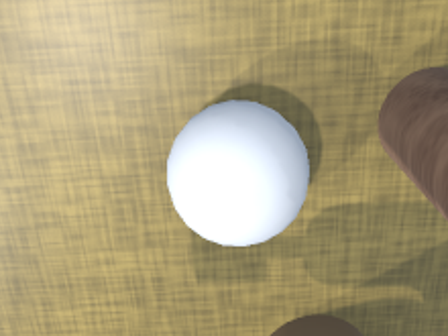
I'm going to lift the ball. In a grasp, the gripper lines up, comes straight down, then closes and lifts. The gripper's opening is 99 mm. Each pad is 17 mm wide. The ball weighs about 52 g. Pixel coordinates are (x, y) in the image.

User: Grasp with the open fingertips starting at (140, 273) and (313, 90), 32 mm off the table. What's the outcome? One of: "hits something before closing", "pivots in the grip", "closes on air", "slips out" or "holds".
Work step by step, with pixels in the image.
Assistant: Way in: clear.
The fingers overlap it by 23 mm from their tips.
Width at the pads: 53 mm
Once gripped, the pads press on it about 10° from head-on.
Weight: about 52 g
Center of mass: (238, 175), 2 mm horizontally from the middle of where it's gripped
The pads can hold that.
Answer: holds
